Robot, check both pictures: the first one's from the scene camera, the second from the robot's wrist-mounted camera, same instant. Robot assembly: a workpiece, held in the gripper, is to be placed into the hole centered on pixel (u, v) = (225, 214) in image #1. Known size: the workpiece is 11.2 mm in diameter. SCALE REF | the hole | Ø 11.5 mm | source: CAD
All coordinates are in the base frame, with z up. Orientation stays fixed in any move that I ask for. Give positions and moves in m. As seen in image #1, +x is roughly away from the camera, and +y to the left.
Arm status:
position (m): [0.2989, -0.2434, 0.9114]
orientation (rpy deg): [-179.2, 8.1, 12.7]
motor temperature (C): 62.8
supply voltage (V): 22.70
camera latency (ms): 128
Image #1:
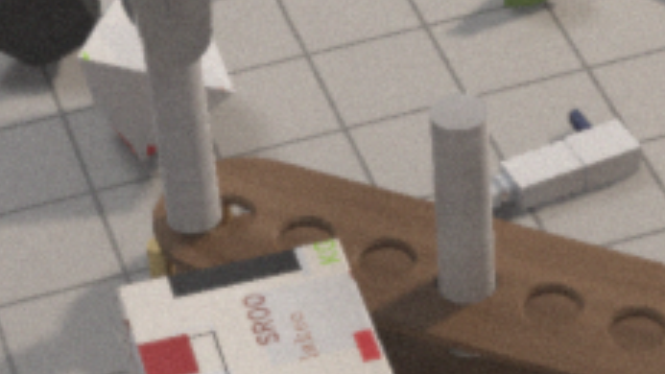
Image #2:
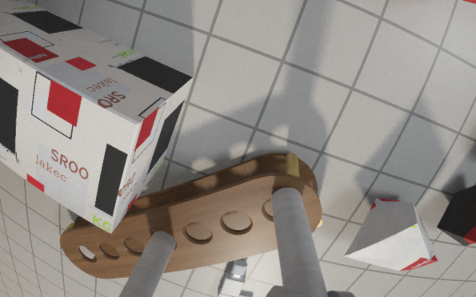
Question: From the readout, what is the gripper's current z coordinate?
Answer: 0.9114

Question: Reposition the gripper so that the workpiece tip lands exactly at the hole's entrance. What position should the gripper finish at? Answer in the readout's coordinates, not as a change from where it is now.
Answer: [0.3003, -0.2497, 0.9102]

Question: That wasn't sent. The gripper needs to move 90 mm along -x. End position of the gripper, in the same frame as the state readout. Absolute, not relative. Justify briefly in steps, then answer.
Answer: Now at [0.2989, -0.2434, 0.9114]
Move by [-0.0900, 0.0000, 0.0000]
x: 0.2989 - 0.0900 = 0.2089
y: -0.2434 + 0.0000 = -0.2434
z: 0.9114 + 0.0000 = 0.9114
Final answer: [0.2089, -0.2434, 0.9114]
